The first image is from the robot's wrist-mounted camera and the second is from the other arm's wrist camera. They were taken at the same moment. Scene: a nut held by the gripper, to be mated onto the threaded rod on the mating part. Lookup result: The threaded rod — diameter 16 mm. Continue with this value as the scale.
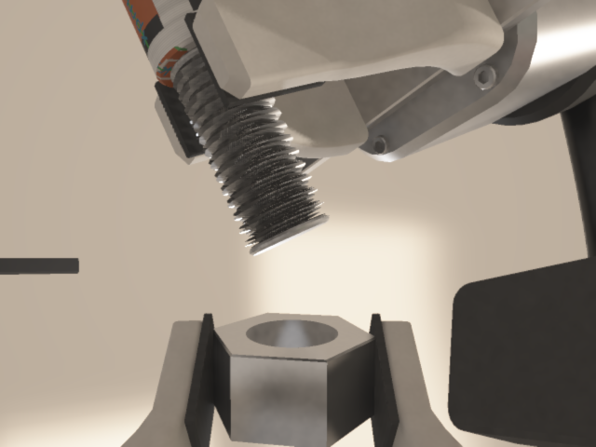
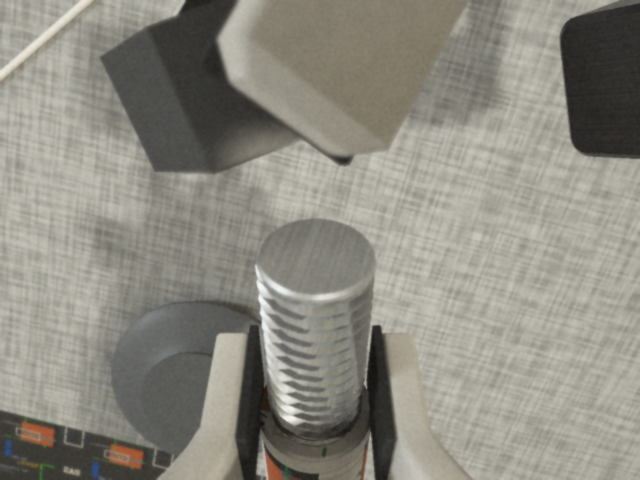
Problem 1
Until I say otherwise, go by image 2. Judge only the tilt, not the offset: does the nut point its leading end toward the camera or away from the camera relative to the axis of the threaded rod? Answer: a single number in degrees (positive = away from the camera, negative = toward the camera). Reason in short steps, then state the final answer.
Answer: If it were straight, the nut would be seen about 62° from end-on
It's seen about 81° from end-on
Its tail end leans 81 - 62 = 19° away from the camera, so its leading end points toward the camera
=> -19
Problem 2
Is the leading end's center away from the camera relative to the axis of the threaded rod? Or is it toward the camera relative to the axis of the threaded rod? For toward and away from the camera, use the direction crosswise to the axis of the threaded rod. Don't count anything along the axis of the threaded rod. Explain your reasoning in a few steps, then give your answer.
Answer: Image 2: leading end at [275, 128], threaded rod at [315, 253]
Image 1: leading end at [292, 332], threaded rod at [290, 238]
Let g be the gap along the axis, d the offset away from image 2's camera, and s the offset to the right in image 2
s ≈ -4.5 mm
In image 2 it looks 14.5 mm out along the axis: 0.74 g + 0.67 d + 0.03 s = 14.5
In image 1 it looks 15.1 mm out along the axis: 1.0 g - 0.02 d - 0.03 s = 15.1
Solving: g = 15.1 mm, d = 5.2 mm
=> Away
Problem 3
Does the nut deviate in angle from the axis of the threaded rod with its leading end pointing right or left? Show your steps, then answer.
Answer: Leading end at [275, 128]
10 mm back along its center line: [242, 42]
If it were straight, that would be at [270, 42]
The difference has a component of 29.9 px left
At about 9.4 px/mm, that's 29.9 / 9.4 = 3.2 mm
Its tail end leans asin(3.2 / 10) = 19° that way, so its leading end points right
=> Right
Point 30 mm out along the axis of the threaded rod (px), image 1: [363, 397]
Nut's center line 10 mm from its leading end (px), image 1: [291, 387]
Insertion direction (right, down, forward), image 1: [-0.42, -0.91, 0.07]
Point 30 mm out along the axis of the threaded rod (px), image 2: [316, 7]
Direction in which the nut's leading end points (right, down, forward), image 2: [0.33, 0.87, 0.36]
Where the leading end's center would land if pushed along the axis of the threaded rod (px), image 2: [280, 228]
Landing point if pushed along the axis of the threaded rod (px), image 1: [256, 254]
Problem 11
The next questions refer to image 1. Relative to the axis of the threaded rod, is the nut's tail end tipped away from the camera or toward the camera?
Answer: Away
